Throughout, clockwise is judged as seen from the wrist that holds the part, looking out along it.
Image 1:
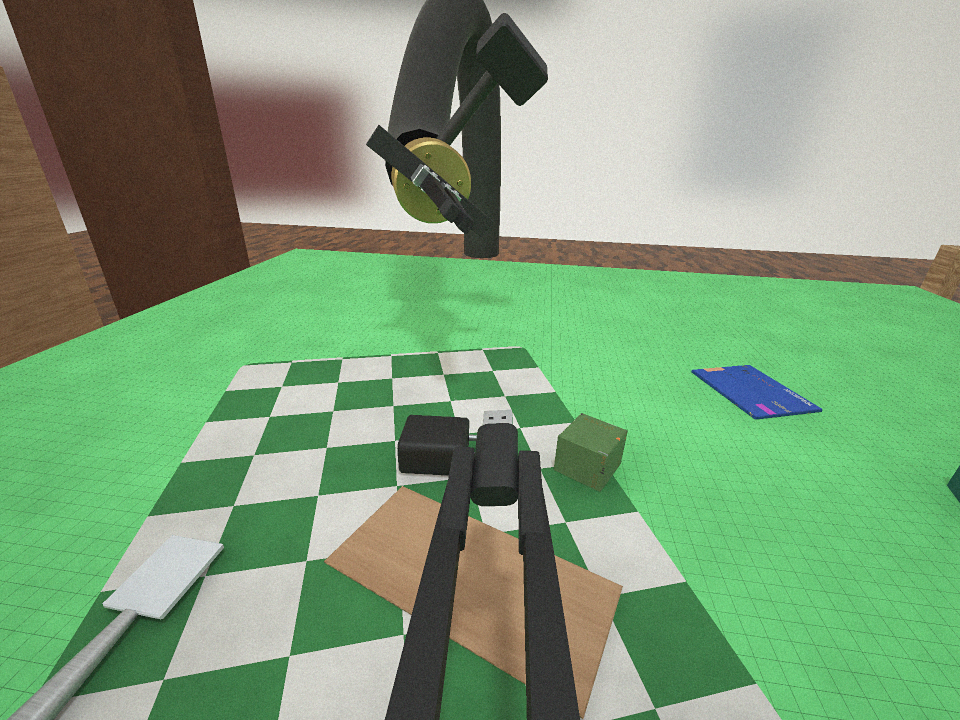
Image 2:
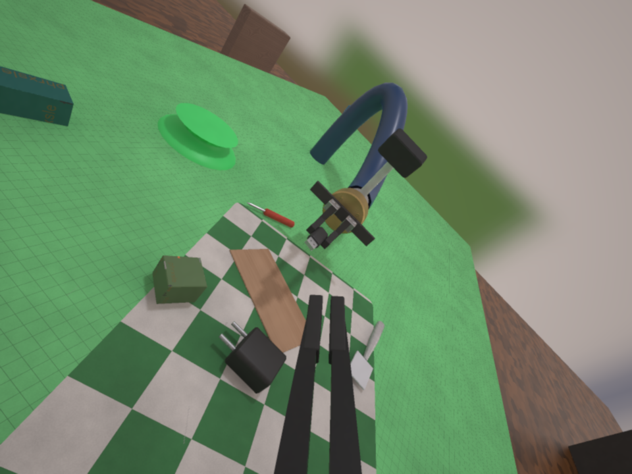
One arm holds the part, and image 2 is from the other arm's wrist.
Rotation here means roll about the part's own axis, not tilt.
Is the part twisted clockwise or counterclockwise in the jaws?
Counterclockwise
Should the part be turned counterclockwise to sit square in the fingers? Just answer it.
No
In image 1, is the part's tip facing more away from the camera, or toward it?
Away
